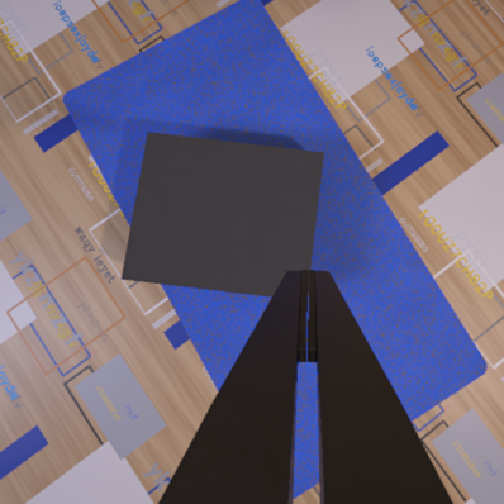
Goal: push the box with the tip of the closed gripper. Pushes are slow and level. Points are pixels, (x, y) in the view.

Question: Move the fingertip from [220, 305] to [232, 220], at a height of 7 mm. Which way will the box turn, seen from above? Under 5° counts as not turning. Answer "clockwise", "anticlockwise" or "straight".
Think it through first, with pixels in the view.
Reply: In the view, it goes mostly up.
The center of mass is at [231, 217].
The push's line passes through the center of mass.
Pushing up, through the center of mass, slides it with almost no turn.
Answer: straight
